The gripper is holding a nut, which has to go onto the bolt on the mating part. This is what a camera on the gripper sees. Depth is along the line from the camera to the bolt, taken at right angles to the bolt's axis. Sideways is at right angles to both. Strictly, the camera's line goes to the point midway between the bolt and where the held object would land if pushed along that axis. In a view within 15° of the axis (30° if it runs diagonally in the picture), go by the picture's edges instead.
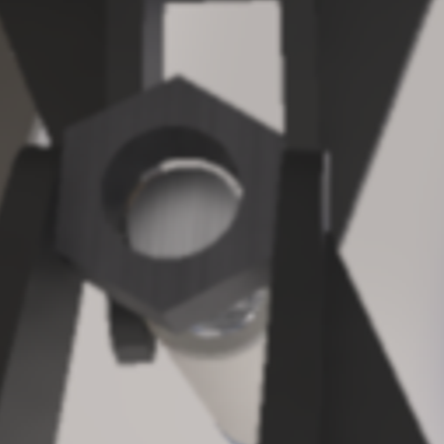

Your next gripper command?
It's lined up and straight, so slide it straight on.
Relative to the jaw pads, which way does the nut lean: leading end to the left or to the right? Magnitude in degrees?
0°
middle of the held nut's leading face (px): x=184, y=221
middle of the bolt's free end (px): x=185, y=221
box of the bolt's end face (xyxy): [123, 164, 246, 280]
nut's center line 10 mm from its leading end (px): x=171, y=191
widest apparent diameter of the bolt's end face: 124 px
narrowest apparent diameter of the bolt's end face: 115 px
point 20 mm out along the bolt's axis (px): x=157, y=157
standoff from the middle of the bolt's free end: 0.2 mm
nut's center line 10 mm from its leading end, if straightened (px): x=171, y=191
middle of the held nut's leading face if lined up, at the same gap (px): x=185, y=221
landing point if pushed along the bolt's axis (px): x=184, y=221
